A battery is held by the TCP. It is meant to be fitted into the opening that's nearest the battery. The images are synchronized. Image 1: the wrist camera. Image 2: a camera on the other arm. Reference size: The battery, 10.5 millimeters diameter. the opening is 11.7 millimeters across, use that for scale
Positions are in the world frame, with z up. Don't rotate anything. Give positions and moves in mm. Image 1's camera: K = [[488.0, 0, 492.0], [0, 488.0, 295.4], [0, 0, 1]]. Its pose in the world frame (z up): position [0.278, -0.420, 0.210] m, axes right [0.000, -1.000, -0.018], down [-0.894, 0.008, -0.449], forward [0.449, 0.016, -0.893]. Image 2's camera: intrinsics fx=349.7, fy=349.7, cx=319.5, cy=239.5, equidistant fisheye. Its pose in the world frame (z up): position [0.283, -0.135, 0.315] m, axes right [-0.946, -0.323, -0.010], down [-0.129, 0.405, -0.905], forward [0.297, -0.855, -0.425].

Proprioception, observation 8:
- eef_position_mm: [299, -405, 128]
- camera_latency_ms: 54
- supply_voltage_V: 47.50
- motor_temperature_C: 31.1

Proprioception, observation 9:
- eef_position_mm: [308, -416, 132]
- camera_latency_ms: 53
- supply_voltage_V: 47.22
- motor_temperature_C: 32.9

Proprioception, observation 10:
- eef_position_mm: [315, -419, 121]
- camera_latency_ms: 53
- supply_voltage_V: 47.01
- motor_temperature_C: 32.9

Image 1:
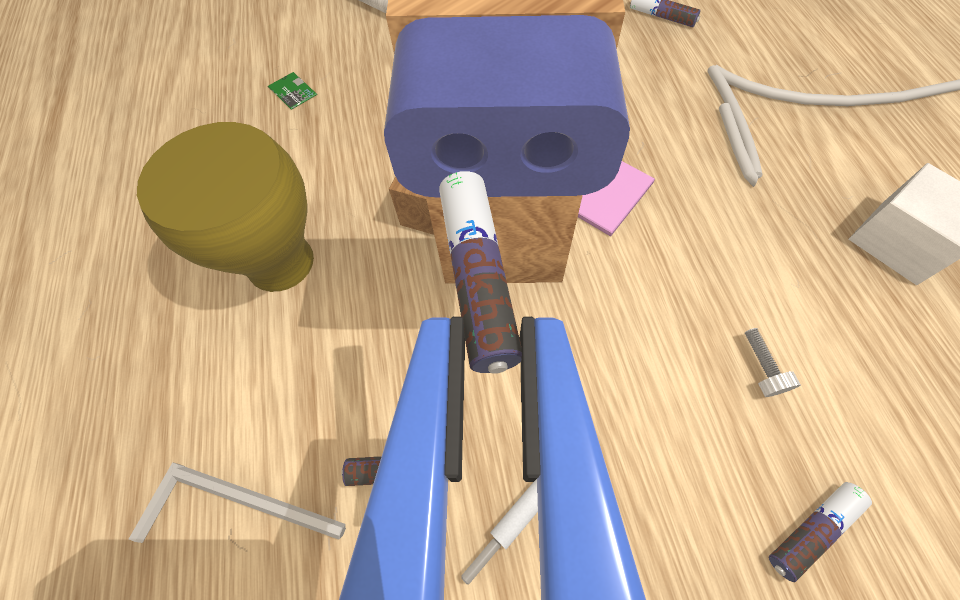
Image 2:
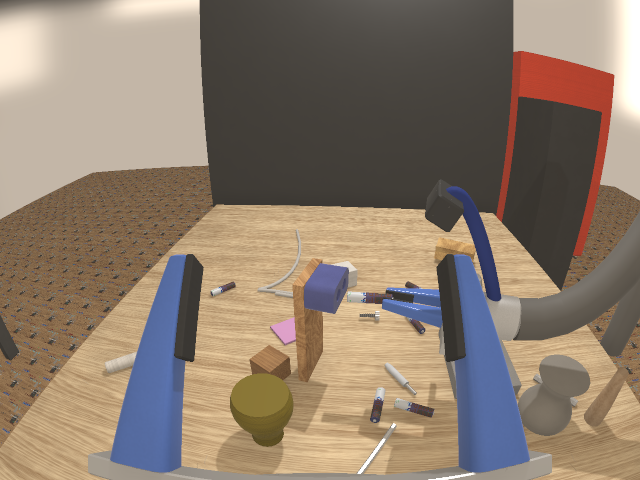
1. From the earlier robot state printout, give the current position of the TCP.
[315, -419, 121]

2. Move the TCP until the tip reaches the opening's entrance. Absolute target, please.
[324, -418, 122]

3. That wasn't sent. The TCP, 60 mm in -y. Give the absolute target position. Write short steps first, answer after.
Now at [315, -419, 121]
Move by [0, -60, 0]
x: 315 + 0 = 315
y: -419 - 60 = -479
z: 121 + 0 = 121
So: [315, -479, 121]
